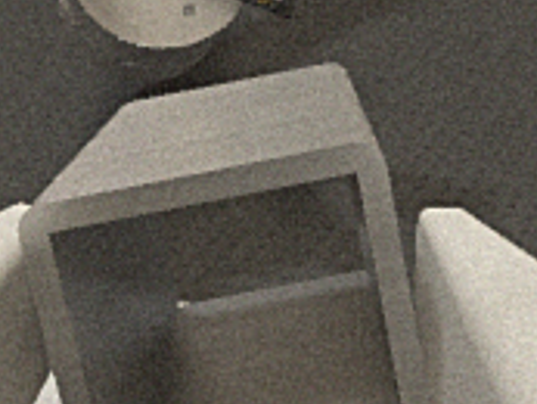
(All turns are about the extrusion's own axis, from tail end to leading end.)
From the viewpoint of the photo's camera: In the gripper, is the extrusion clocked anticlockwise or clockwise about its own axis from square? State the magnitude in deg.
Anticlockwise, 12°

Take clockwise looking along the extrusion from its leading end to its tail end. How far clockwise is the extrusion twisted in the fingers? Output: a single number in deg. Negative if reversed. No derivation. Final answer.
12

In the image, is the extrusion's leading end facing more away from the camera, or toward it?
Away

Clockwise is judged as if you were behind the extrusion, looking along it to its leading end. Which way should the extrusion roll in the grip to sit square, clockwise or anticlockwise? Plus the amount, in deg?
Clockwise, 12°
